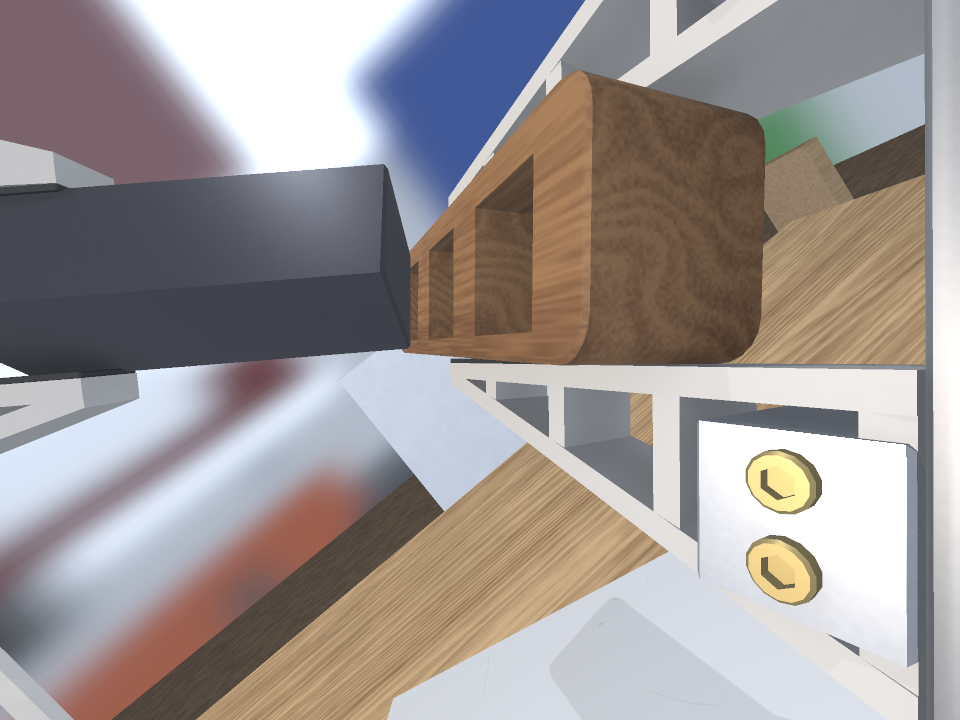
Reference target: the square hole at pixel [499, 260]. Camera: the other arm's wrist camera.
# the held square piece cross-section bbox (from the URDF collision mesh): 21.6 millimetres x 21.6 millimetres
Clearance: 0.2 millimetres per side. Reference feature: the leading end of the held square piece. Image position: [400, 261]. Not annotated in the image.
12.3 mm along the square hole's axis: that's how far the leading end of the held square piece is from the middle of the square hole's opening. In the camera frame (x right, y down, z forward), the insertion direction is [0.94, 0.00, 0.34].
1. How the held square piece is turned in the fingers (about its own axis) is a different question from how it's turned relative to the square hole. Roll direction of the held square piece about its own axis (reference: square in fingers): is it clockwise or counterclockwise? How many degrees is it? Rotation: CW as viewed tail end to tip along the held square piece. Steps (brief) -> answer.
Across its tip, its midline runs from [399, 312] to [400, 217]
Square in the fingers, that would run from [405, 322] to [394, 200]
So it's rolled about 30° counterclockwise
Answer: 30° counterclockwise
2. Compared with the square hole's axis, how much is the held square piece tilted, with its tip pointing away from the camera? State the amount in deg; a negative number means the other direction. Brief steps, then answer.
If it were straight, the held square piece would be seen about 81° from end-on
It's seen about 99° from end-on
Its tail end leans 99 - 81 = 18° farther from the camera, so its tip points closer to the camera
Answer: -18
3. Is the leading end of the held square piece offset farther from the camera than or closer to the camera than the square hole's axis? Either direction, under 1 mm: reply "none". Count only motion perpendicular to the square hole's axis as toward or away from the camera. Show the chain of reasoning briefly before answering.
Tip at [400, 261], square hole at [499, 260]
Gap along the axis ≈ 12.3 mm
Pushed straight in, it lands at [468, 266]
Its miss has a component of 29.2 px farther from the camera
Scale that way ≈ 2.06 px/mm
Offset = 29.2 / 2.06 = 14.2 mm
Answer: farther
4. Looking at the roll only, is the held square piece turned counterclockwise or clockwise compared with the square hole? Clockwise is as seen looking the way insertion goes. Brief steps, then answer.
Across its tip, its midline runs from [399, 312] to [400, 217]
Matched to the square hole, that would run from [405, 322] to [394, 200]
So it's rolled about 30° counterclockwise
Answer: counterclockwise
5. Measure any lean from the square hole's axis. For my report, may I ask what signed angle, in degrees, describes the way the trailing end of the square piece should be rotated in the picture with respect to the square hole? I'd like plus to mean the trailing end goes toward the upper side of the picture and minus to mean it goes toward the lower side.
+9°
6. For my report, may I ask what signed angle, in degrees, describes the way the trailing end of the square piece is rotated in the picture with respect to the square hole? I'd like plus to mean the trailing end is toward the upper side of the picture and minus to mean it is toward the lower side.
-9°
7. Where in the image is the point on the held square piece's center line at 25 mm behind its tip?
[252, 273]
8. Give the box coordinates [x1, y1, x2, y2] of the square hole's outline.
[474, 153, 533, 336]
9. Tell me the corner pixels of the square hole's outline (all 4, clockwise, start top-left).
[475, 207], [533, 153], [531, 332], [474, 336]
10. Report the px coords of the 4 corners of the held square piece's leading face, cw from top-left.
[388, 168], [410, 255], [410, 344], [384, 271]
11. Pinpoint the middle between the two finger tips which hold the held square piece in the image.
[100, 286]
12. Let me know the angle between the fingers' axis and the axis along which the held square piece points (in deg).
0
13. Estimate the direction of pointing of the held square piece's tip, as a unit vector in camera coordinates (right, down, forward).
[1.00, -0.08, 0.01]
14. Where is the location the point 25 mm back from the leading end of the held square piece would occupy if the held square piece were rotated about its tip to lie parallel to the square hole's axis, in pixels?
[231, 249]
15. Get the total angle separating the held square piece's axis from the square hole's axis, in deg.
20
